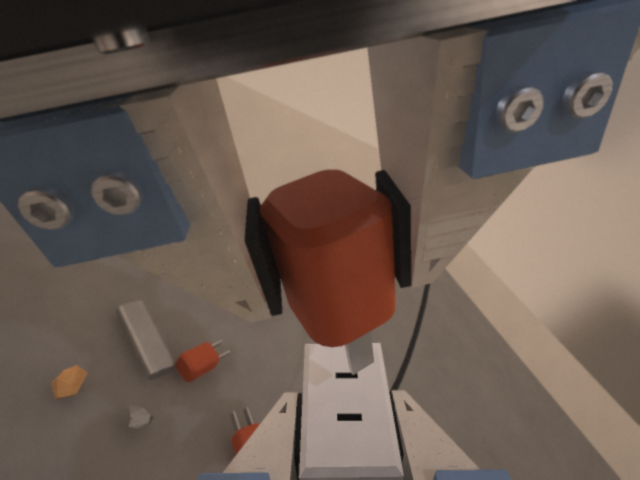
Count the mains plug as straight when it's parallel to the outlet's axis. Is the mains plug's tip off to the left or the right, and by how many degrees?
The right, 8°

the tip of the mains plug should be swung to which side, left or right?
left

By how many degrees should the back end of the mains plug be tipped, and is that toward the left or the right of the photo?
8°, toward the right.

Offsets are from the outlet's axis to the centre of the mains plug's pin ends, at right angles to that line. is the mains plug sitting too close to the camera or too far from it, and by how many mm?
too far from the camera, 1.6 mm

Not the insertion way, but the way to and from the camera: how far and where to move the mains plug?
1.6 mm closer to the camera

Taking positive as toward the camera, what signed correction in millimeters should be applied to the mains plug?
+1.6 mm

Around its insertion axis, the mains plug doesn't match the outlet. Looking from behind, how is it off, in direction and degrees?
Counter-clockwise by 28°

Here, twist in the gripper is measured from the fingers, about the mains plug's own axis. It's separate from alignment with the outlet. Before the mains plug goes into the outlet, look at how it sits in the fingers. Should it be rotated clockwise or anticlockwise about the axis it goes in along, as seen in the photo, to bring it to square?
It should be rotated clockwise.

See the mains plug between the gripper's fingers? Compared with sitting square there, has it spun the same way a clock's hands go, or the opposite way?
It has spun the opposite way to a clock's hands, by 21°.

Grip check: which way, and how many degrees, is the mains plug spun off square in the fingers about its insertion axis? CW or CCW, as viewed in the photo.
CCW 21°
